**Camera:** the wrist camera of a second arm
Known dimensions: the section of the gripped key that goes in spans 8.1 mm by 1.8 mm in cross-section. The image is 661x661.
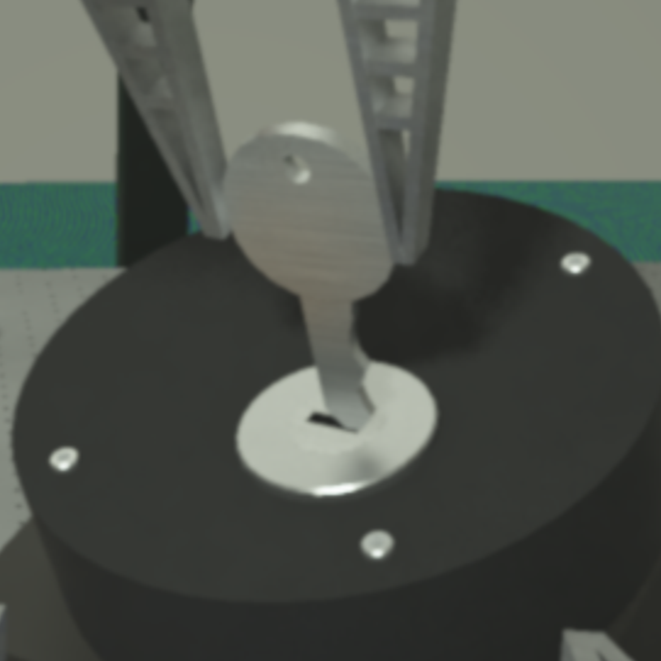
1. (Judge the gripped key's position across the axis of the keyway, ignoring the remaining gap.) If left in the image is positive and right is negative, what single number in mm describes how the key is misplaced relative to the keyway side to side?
-3 mm
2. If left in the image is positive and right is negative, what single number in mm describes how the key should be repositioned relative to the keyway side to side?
+3 mm
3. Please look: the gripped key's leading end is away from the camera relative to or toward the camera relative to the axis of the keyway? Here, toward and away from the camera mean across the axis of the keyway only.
toward
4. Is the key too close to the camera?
Yes.
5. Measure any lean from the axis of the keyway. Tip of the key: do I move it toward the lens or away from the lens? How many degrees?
Away from the lens, 3°
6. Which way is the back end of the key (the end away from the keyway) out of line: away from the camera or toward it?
Away from the camera
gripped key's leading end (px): [356, 425]
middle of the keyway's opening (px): [335, 422]
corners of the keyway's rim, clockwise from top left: [313, 411], [365, 422], [357, 433], [305, 421]
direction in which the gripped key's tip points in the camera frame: [0.22, 0.80, 0.55]
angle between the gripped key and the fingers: 3 deg
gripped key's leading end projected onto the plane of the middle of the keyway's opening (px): [360, 442]
